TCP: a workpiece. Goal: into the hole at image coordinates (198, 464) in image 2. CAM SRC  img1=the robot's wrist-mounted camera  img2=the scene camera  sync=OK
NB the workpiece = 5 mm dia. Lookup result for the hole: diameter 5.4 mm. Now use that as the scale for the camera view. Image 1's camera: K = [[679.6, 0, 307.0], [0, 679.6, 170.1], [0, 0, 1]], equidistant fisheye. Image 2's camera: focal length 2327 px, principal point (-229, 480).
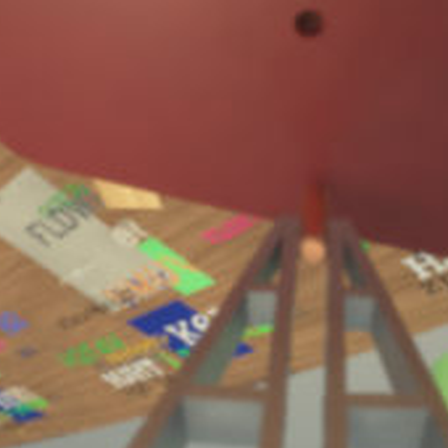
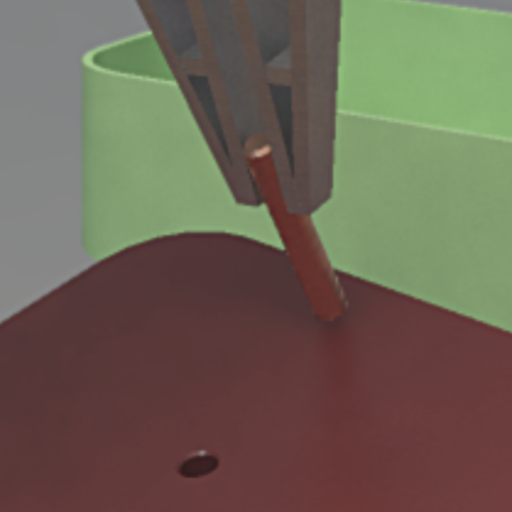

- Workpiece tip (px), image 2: (332, 311)
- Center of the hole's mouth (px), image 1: (309, 24)
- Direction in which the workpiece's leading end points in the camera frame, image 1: [0.03, -0.27, 0.96]

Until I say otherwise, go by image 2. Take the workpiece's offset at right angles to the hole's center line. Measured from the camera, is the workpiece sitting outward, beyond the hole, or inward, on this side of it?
Outward

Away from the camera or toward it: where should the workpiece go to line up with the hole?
Toward it
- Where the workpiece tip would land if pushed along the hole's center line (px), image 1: (315, 189)
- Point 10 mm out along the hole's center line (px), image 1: (307, 39)
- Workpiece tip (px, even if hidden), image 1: (315, 192)
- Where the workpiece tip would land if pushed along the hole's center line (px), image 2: (334, 321)

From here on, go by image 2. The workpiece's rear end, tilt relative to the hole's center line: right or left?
Left

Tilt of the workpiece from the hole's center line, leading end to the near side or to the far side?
Far side

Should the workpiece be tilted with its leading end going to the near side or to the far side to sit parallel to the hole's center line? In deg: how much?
9° to the near side
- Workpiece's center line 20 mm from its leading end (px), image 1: (314, 225)
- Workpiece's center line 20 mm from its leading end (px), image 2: (288, 210)
